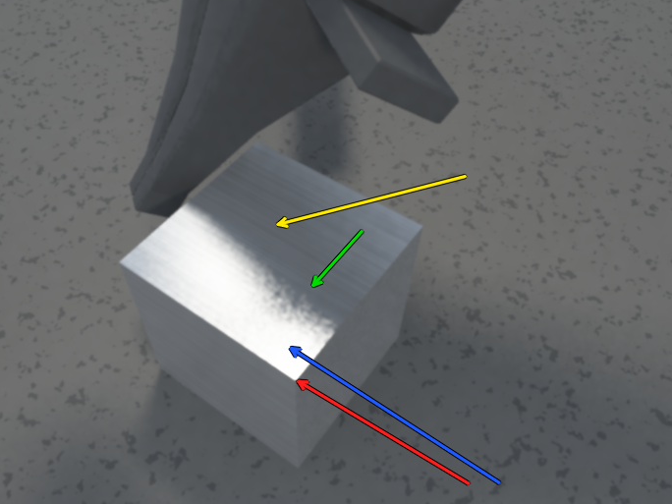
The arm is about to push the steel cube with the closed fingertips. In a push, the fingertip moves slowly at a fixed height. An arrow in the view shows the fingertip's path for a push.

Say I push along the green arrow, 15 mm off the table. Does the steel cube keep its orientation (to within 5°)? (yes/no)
yes
